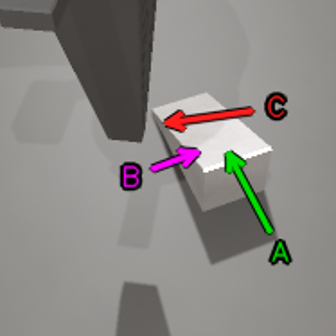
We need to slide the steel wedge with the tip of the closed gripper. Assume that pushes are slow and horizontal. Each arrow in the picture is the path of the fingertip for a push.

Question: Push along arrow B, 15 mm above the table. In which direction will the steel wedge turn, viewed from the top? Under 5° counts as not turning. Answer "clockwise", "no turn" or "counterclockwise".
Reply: no turn

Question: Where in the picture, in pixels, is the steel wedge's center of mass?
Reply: (213, 149)

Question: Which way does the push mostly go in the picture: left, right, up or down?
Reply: right

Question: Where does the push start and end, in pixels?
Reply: From (153, 168) to (196, 152)
